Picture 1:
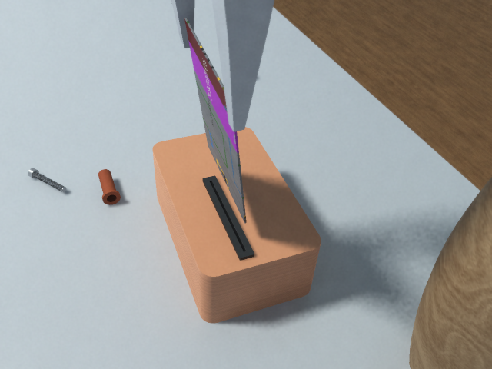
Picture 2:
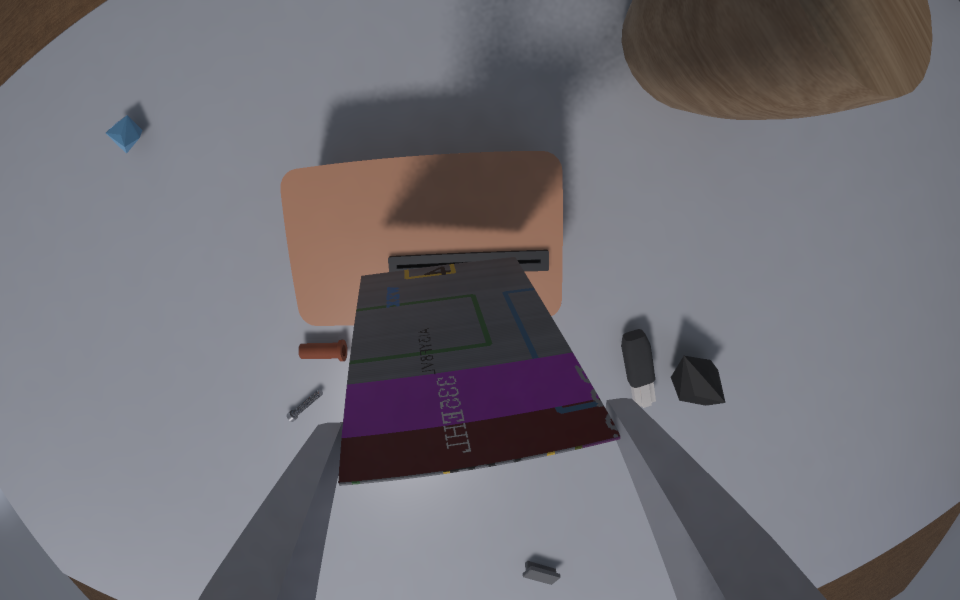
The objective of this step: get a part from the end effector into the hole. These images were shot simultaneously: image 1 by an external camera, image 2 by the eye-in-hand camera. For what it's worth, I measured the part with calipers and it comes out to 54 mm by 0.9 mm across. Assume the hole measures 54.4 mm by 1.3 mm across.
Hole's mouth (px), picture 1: (226, 213)
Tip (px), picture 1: (226, 182)
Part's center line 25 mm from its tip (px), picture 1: (221, 153)
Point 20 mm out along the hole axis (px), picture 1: (227, 185)
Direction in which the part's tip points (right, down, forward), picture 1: [0.05, 0.56, 0.83]
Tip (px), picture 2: (438, 266)
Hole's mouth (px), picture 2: (468, 263)
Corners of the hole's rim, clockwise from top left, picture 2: (399, 265), (537, 259), (537, 262), (399, 268)
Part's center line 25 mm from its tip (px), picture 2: (446, 302)
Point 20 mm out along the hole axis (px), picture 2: (466, 279)
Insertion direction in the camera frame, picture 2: [0.01, -0.34, 0.94]
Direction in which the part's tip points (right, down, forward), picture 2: [-0.18, -0.49, 0.86]
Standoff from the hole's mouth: 13 mm
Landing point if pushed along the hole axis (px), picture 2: (442, 257)
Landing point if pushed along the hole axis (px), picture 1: (225, 200)

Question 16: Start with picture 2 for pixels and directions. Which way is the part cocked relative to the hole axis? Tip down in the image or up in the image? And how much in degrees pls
10° up

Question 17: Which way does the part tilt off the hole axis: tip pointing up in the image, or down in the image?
Up

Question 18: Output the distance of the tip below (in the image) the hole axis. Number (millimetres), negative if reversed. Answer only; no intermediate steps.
-2

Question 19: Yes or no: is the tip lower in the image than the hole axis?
No

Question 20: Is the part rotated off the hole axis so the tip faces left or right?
Left

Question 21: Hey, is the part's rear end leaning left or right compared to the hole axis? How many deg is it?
10° right

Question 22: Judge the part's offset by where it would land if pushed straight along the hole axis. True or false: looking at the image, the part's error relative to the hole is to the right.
False

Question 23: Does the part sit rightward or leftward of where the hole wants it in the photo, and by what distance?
Leftward, 10 mm

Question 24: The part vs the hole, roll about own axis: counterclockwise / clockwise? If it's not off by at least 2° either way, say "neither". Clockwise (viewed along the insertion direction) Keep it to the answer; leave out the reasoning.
neither

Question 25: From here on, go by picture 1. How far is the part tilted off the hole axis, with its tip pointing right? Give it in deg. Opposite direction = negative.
6

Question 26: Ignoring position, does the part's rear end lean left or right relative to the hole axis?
Left
